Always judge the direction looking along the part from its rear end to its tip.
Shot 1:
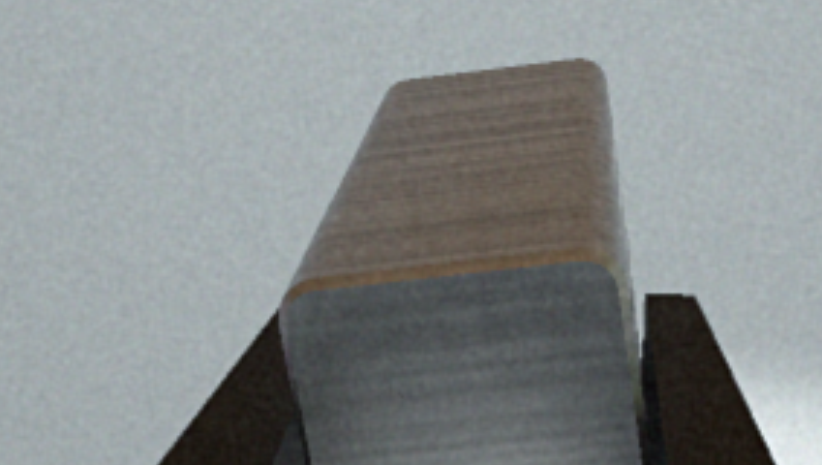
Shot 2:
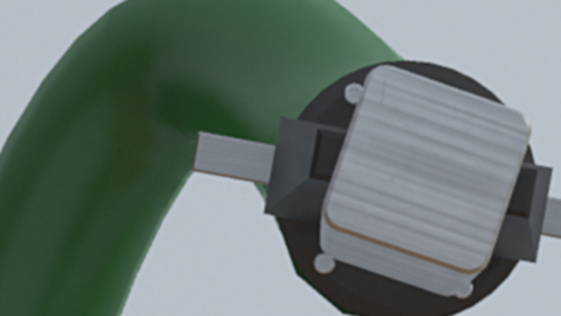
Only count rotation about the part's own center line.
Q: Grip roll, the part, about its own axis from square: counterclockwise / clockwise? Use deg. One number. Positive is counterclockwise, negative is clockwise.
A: 9

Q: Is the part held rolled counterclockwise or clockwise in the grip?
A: counterclockwise
